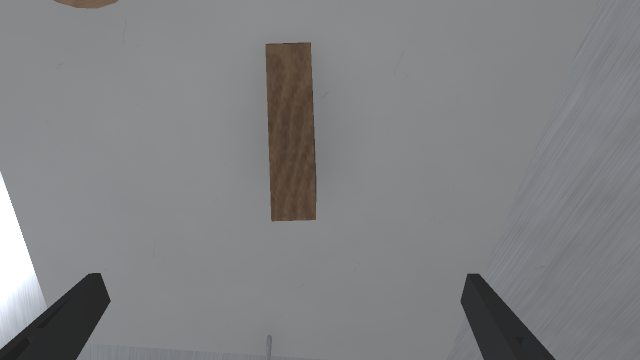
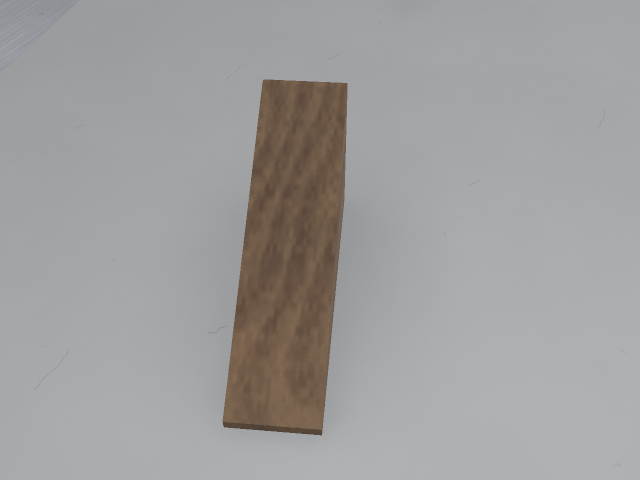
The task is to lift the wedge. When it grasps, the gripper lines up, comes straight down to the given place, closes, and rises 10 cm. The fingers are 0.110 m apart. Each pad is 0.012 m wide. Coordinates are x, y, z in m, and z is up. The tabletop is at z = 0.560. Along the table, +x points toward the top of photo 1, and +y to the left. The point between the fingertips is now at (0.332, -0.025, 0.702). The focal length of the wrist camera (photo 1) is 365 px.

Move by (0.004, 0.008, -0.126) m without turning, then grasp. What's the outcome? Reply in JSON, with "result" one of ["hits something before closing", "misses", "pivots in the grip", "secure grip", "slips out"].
{"result": "secure grip"}

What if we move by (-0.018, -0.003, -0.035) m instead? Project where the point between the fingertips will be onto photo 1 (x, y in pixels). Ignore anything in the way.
(300, 258)

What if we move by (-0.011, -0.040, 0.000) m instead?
(412, 313)
